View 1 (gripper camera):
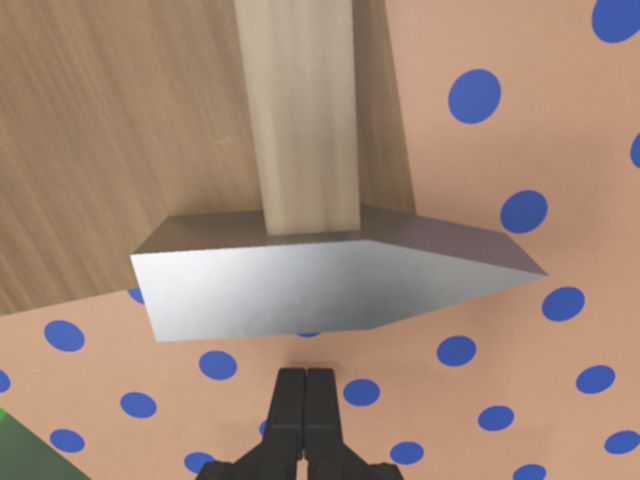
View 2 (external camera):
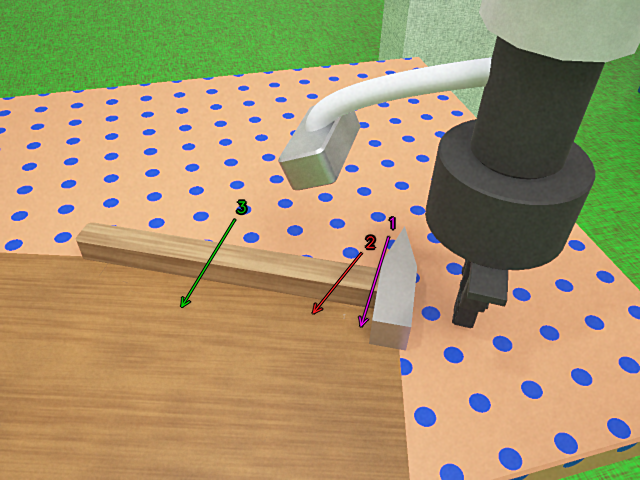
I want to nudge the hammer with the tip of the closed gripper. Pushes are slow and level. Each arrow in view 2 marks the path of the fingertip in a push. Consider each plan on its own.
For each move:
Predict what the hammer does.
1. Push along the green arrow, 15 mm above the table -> It slides, and turns counterclockwise by about 30° (seen from above).
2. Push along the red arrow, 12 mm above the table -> It slides, and turns counterclockwise by about 45° (seen from above).
